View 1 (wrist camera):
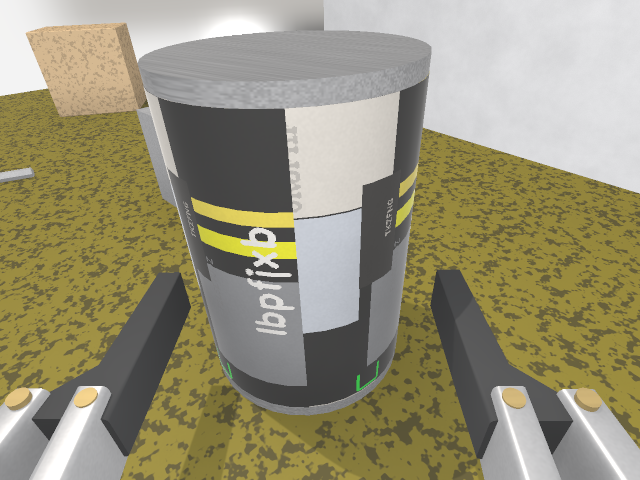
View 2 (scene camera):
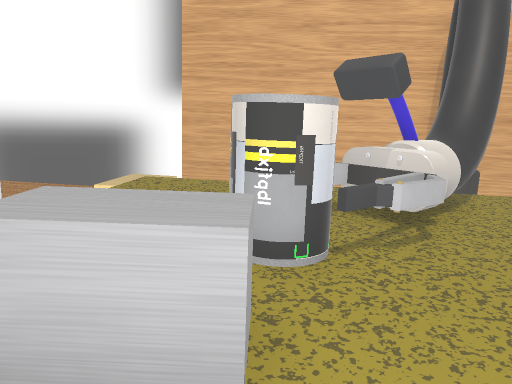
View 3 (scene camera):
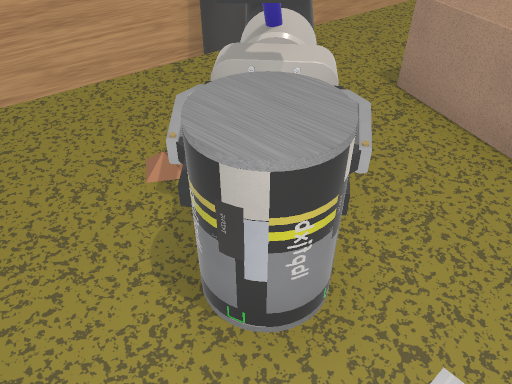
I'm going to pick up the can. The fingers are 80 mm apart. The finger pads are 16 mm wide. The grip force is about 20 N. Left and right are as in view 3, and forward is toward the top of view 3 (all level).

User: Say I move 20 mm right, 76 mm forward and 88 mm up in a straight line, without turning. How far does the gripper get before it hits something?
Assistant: All the way
